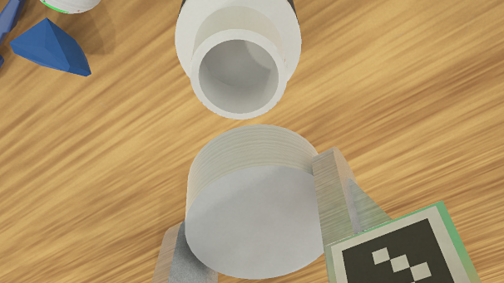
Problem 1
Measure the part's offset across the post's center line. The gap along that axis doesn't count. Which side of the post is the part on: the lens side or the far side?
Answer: the far side
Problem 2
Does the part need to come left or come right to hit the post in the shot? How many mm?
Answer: Left, 4.0 mm
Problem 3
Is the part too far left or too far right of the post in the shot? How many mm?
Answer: Right, 4.0 mm
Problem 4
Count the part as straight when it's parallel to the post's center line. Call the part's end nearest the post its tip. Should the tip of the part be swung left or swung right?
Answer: It should be swung right.
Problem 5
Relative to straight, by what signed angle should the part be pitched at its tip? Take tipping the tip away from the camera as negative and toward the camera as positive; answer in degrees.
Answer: +6°
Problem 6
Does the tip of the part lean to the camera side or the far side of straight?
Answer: It leans to the far side, by 6°.
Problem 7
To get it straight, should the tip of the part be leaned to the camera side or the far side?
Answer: Lean it 6° to the camera side.
